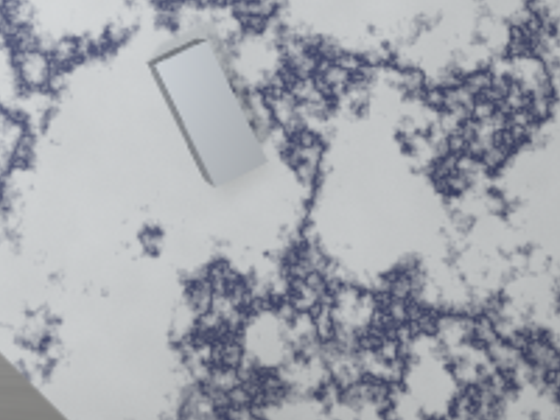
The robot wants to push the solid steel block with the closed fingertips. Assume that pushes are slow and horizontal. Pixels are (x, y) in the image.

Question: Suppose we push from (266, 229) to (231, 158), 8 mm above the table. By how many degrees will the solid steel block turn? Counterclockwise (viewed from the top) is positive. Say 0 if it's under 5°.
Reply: 0
